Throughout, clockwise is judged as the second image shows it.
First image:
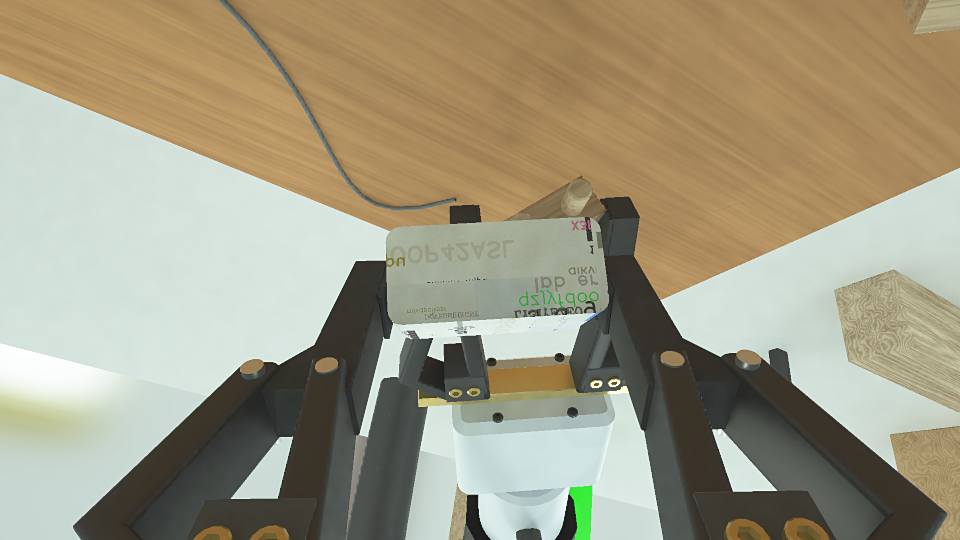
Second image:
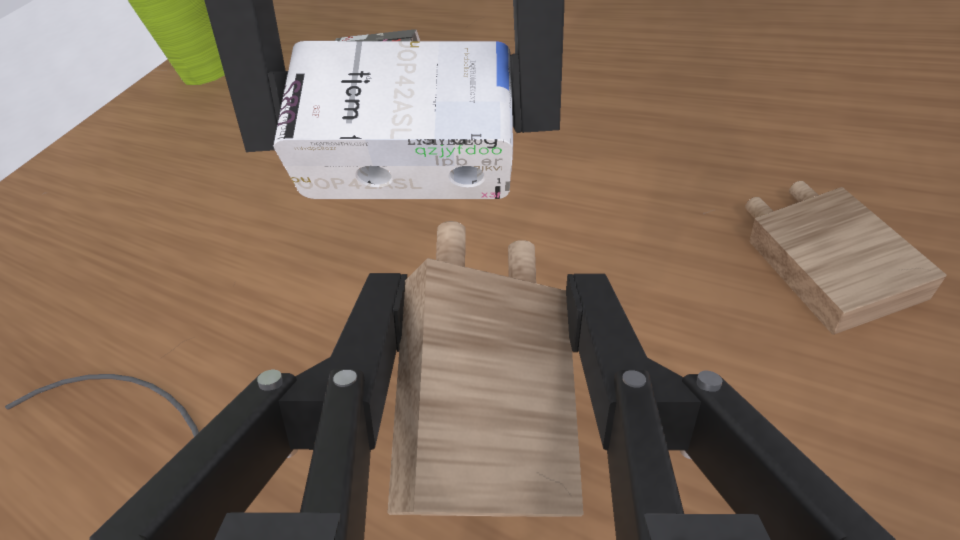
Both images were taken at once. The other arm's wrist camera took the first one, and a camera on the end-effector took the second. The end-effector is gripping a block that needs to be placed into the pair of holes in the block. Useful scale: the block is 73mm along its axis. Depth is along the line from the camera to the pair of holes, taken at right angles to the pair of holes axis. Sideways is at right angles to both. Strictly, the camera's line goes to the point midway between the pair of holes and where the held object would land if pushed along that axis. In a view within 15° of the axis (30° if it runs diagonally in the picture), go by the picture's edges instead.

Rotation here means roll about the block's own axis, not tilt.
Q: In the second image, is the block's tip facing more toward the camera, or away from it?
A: away
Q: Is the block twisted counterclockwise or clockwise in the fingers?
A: clockwise
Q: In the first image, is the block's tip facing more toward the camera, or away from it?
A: toward
